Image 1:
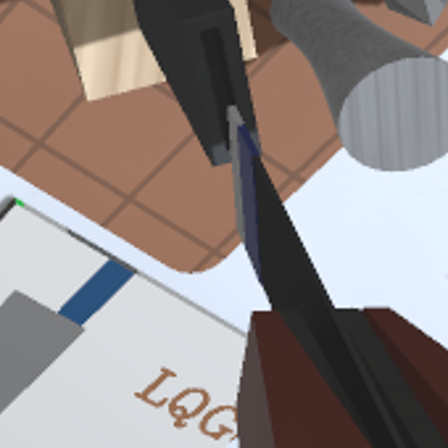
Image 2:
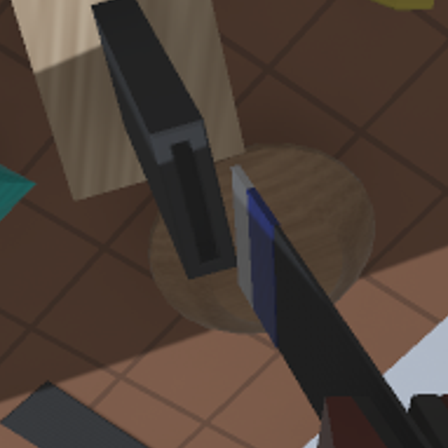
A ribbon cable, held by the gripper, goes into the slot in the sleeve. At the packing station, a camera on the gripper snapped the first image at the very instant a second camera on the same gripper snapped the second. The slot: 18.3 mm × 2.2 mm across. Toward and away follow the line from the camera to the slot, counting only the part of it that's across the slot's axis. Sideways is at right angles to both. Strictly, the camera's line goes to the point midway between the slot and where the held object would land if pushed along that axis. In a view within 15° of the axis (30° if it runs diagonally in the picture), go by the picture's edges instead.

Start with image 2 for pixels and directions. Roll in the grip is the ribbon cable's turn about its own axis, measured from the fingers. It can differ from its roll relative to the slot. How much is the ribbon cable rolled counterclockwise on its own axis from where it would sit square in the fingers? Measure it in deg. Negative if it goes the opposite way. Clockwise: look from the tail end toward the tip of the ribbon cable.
+9

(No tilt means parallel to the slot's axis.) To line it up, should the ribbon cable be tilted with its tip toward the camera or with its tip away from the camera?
Tilt it 4° with its tip away from the camera.

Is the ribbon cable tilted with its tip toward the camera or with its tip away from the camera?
It's tilted 4° with its tip toward the camera.

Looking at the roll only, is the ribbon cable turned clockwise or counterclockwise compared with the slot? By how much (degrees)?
Clockwise, 7 deg

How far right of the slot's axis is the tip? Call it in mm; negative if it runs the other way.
+3.2

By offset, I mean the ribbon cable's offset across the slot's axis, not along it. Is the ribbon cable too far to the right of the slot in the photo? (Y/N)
Y

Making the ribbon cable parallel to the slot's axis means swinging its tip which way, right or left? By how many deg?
Right, 3 deg

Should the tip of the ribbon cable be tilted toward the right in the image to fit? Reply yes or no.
yes

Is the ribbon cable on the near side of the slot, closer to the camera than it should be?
Yes

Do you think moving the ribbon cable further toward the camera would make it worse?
Yes

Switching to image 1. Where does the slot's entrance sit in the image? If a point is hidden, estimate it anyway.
(223, 91)

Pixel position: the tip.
(235, 168)

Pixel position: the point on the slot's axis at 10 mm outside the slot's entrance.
(252, 138)

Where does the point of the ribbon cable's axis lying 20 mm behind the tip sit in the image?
(289, 286)

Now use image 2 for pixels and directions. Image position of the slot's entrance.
(196, 204)

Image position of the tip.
(238, 226)

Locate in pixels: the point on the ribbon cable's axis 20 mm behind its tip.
(324, 362)

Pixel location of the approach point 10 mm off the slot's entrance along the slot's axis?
(221, 256)

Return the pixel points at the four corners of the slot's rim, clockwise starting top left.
(172, 146), (190, 141), (219, 259), (202, 264)

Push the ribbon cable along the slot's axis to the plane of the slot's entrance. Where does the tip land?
(211, 175)

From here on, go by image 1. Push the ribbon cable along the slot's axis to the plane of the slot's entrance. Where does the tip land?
(208, 119)

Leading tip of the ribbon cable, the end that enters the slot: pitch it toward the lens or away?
Toward the lens

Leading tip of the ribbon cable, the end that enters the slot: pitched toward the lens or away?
Away
